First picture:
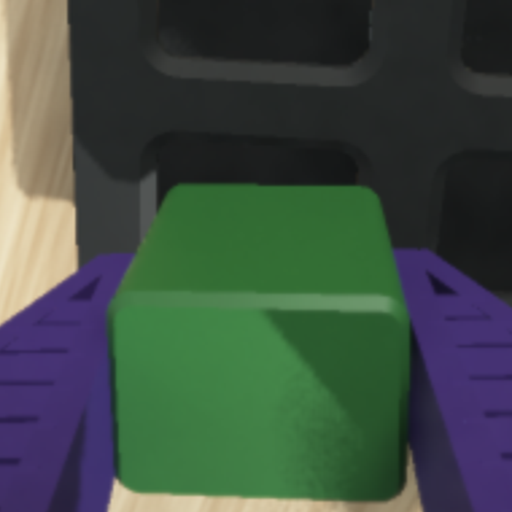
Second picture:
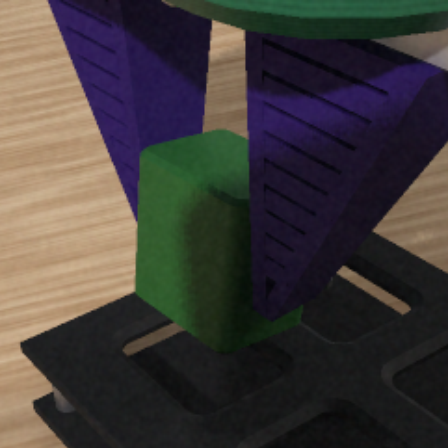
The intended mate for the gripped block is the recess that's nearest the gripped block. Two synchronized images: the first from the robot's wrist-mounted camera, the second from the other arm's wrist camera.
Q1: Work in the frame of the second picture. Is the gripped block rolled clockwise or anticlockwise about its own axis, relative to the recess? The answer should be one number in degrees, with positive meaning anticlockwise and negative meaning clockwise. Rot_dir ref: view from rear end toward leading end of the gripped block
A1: 3

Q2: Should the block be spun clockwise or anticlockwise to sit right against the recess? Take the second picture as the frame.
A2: clockwise

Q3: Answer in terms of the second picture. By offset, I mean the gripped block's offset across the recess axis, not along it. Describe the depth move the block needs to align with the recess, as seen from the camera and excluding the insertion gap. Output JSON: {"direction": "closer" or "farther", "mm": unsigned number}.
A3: {"direction": "farther", "mm": 1.6}

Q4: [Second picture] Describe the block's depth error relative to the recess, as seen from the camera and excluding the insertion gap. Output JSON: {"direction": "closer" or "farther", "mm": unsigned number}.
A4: {"direction": "closer", "mm": 1.6}

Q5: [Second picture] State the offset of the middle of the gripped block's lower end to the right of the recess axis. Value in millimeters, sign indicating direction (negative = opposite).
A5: 2.9

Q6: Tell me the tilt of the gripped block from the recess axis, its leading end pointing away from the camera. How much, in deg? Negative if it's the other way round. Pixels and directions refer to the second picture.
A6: -5

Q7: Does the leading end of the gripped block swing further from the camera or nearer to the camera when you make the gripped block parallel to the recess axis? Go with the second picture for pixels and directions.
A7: further

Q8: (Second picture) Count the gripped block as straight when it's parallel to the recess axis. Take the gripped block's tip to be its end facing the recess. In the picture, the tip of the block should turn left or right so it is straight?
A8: right
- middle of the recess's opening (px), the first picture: x=254, y=219
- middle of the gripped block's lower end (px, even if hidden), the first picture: x=272, y=258
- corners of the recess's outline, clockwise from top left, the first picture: x=154, y=143, x=361, y=156, x=349, y=292, x=154, y=278
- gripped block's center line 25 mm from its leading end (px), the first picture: x=257, y=391
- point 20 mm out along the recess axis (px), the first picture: x=240, y=317
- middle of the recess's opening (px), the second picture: x=200, y=352
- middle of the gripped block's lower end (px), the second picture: x=215, y=309
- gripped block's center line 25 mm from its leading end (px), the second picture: x=230, y=171
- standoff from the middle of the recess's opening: 10.8 mm
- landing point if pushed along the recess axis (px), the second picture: x=215, y=357
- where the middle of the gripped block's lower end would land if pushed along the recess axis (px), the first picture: x=276, y=211

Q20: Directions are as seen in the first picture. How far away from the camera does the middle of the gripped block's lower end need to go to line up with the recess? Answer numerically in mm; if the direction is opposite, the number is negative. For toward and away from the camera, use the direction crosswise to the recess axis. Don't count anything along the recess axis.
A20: 1.6

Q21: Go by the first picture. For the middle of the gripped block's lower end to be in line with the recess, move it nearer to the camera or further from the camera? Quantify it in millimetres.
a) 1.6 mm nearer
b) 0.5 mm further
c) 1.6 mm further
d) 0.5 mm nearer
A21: c

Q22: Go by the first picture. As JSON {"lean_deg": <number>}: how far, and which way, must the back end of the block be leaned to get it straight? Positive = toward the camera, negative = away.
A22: {"lean_deg": -8}

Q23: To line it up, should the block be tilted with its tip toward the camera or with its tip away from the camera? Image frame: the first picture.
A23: Tilt it 8° with its tip toward the camera.
